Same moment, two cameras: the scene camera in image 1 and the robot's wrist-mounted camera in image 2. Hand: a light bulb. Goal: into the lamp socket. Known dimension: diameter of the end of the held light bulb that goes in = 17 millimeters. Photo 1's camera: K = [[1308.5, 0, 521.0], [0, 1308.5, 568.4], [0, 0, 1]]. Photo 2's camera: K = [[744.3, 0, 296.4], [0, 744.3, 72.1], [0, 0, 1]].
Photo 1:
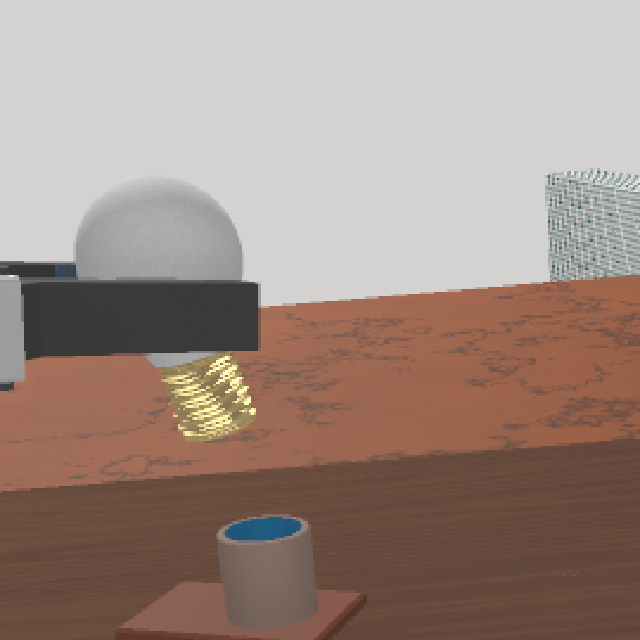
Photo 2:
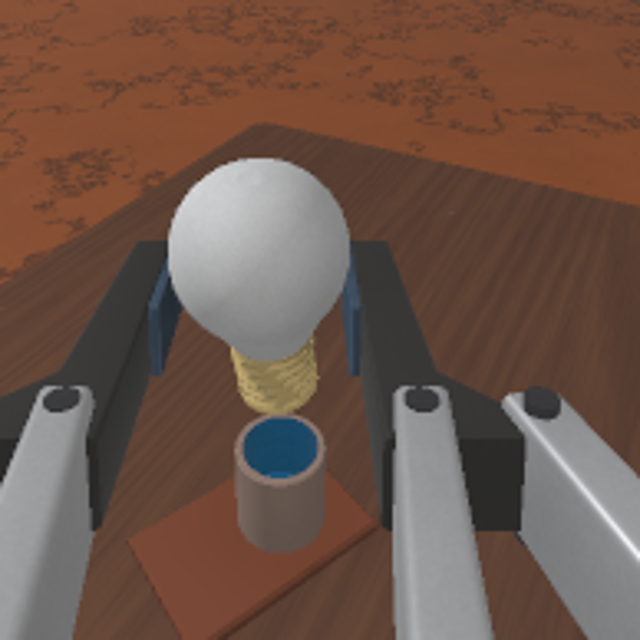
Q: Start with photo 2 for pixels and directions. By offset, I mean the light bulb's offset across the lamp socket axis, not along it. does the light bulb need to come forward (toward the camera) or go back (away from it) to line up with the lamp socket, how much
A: back, 7 mm

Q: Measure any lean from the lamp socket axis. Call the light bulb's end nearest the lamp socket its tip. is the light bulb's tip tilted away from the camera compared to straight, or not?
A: yes

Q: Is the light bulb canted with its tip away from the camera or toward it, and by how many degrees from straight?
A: Tip away from the camera, 11.0°

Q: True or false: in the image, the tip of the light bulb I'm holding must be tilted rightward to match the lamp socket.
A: False
